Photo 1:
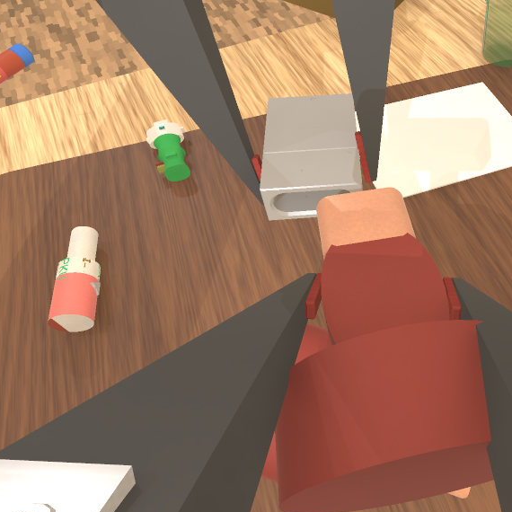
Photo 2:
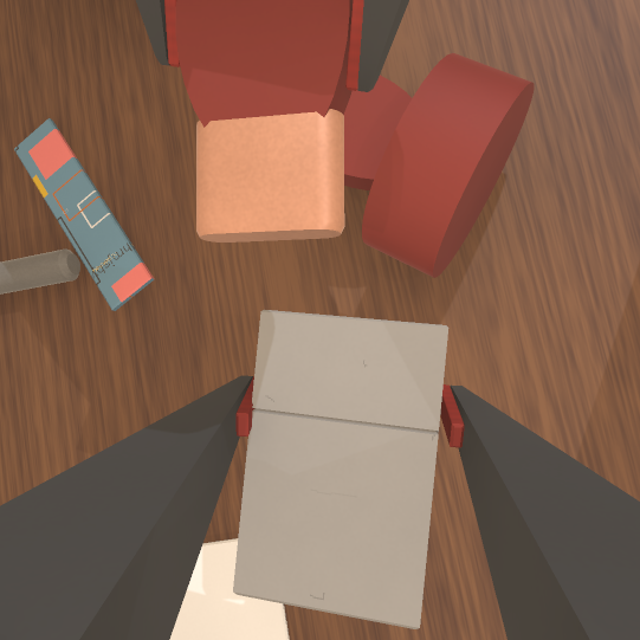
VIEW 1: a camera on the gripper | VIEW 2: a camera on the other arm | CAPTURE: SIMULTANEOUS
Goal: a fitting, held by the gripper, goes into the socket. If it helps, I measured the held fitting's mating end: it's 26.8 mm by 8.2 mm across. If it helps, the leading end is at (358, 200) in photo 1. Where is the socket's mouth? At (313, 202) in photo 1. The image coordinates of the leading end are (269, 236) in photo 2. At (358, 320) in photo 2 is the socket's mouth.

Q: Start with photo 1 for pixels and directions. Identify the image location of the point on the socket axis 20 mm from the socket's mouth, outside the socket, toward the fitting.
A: (314, 248)
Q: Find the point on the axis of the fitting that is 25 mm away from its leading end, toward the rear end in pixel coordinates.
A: (374, 265)
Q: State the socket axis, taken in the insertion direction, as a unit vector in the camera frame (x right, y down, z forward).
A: [-0.08, -0.80, 0.59]
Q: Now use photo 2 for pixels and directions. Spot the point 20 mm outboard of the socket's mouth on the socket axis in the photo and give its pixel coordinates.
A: (368, 216)
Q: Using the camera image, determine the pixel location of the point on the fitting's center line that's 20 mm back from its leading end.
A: (269, 123)
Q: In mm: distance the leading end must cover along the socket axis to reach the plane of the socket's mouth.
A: 13 mm
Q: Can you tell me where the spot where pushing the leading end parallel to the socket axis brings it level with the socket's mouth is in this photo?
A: (262, 307)
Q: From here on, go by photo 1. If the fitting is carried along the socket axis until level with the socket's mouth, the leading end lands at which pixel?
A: (356, 172)
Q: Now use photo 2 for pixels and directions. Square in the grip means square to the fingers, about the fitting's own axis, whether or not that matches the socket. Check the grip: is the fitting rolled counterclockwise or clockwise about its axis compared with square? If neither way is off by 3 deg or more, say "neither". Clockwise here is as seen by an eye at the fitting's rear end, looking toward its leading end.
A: neither
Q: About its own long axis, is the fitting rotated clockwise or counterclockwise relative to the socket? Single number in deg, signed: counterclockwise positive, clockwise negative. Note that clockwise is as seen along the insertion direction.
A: 0
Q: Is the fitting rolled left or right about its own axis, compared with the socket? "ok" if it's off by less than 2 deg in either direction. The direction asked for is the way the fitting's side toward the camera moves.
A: ok
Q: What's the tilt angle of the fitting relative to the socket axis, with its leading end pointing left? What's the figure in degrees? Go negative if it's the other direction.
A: -6
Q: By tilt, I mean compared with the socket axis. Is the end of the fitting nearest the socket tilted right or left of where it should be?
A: right
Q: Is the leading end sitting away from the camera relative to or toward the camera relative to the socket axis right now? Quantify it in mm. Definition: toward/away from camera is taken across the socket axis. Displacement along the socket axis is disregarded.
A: Toward, 9 mm
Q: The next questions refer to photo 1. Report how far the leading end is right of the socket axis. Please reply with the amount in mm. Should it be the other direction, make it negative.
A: 15
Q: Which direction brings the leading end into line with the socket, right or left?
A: Left
